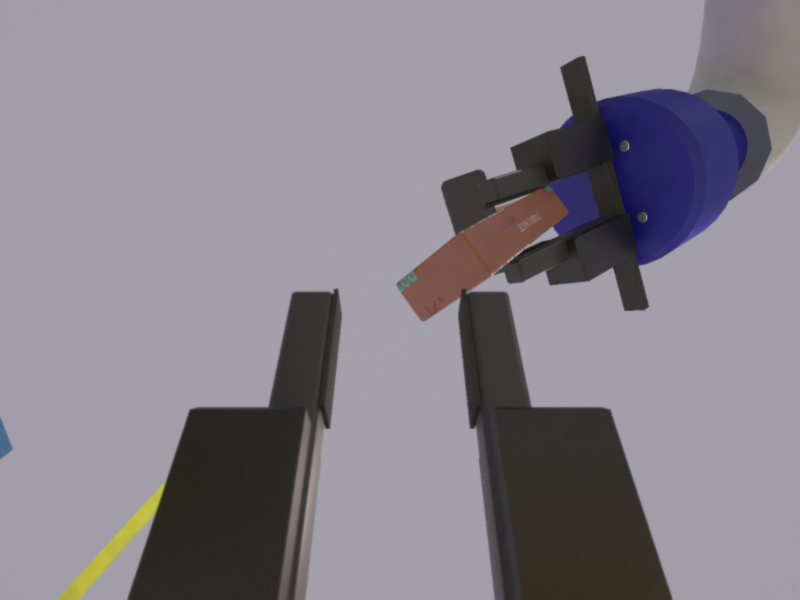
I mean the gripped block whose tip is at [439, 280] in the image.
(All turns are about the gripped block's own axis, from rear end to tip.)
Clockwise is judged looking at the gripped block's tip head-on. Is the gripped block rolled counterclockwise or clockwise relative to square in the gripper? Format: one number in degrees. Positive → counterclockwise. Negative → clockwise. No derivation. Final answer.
20
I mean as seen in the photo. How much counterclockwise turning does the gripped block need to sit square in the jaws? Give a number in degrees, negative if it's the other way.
-20
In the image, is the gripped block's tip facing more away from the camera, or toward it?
toward
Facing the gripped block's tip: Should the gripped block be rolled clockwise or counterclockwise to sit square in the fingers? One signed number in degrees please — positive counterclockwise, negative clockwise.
-20
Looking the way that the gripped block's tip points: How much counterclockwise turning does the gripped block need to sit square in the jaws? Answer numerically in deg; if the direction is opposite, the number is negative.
20
